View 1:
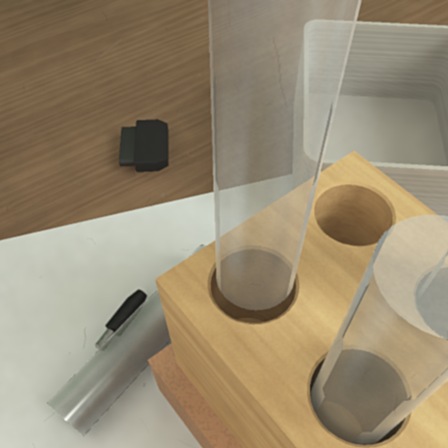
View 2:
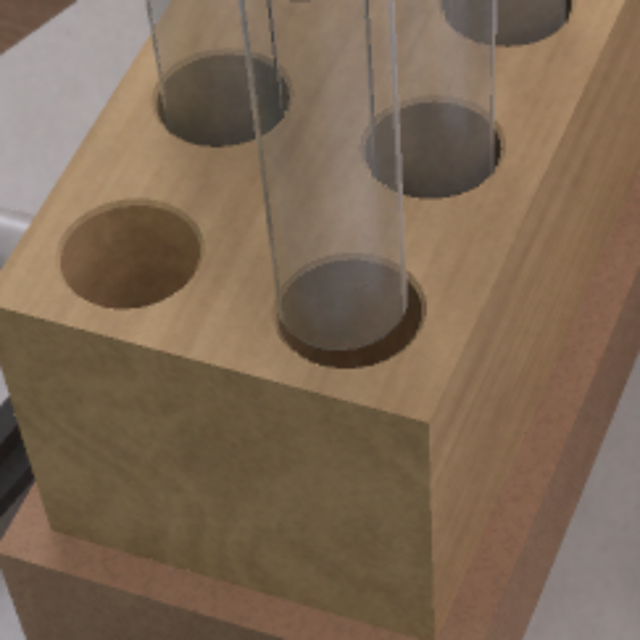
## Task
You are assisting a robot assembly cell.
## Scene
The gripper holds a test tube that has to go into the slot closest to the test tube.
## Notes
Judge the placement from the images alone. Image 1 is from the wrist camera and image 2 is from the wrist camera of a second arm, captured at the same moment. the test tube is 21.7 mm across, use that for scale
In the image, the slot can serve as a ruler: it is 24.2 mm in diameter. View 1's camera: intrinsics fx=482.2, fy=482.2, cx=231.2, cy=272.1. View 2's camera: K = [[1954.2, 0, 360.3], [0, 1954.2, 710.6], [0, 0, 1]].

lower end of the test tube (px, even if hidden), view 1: [255, 277]
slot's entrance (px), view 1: [253, 283]
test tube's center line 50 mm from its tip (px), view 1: [268, 142]
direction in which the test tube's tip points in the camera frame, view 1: [-0.01, 0.52, 0.85]
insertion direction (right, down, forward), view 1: [0.00, 0.52, 0.85]
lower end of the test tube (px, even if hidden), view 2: [342, 304]
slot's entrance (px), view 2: [349, 309]
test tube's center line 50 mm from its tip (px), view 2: [321, 63]
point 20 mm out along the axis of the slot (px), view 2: [342, 222]
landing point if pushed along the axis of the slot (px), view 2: [342, 310]
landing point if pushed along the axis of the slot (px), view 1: [254, 279]
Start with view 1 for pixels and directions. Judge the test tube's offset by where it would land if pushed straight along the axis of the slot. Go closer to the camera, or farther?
Closer.
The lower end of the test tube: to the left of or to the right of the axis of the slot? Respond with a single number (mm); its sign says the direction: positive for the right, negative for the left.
+0.3
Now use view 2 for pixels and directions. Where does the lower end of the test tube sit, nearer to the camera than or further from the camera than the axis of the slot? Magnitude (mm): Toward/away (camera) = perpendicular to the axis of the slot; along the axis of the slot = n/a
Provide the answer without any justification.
nearer, 0.1 mm
